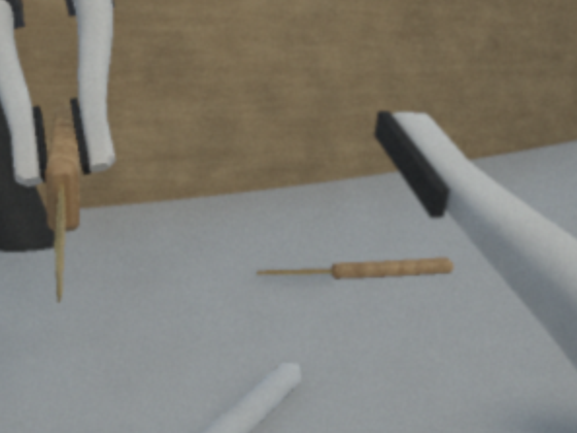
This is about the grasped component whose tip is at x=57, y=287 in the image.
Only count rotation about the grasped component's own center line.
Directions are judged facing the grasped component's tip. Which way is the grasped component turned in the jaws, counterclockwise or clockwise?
clockwise
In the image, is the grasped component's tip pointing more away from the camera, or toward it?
toward
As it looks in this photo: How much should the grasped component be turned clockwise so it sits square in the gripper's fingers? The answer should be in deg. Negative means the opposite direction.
-11
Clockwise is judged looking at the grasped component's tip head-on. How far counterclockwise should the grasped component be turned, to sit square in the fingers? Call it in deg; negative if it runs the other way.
11
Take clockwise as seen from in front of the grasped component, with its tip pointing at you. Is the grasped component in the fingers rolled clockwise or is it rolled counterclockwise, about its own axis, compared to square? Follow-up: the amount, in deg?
clockwise, 11°
